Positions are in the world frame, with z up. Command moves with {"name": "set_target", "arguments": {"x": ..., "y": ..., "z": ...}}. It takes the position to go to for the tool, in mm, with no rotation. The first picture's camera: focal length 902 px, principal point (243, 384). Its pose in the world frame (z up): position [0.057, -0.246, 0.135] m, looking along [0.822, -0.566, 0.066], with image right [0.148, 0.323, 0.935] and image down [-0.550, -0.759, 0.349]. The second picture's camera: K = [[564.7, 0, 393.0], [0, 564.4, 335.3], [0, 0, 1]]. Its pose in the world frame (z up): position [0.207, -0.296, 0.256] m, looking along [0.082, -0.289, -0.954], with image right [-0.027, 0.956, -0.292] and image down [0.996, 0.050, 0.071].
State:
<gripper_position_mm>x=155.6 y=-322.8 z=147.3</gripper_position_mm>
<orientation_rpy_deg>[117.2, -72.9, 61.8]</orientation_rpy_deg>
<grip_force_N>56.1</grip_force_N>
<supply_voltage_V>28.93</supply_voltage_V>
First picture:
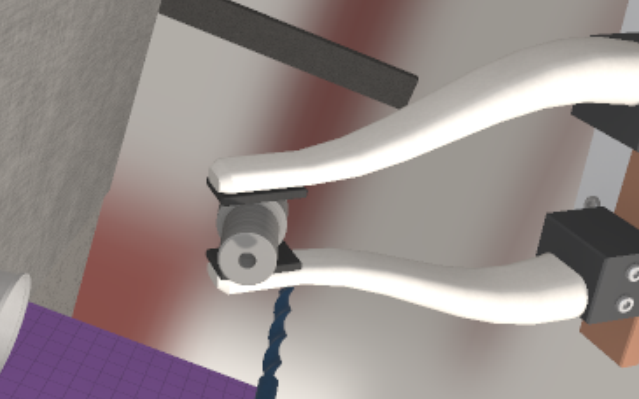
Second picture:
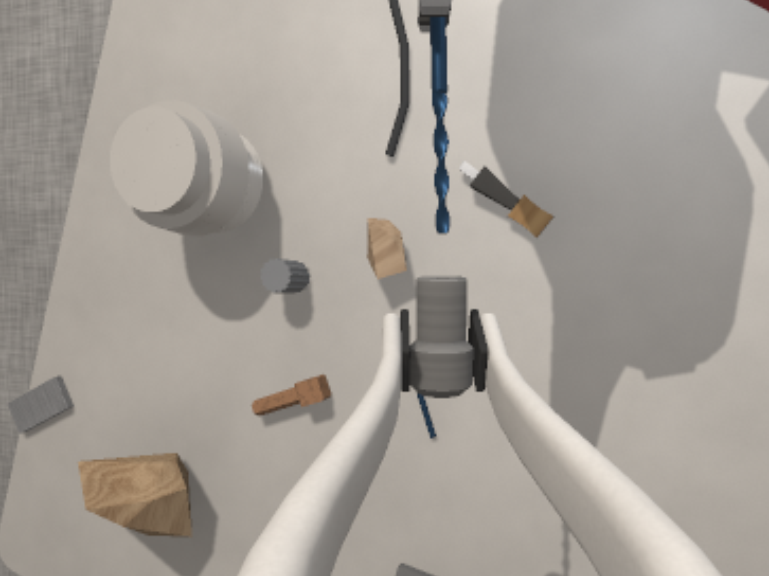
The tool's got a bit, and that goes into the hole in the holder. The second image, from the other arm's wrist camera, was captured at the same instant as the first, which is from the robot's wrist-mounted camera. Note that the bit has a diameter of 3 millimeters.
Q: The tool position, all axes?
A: x=155.6 y=-322.8 z=147.3

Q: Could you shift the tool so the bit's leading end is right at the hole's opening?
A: {"name": "set_target", "arguments": {"x": 164.0, "y": -324.5, "z": 139.2}}
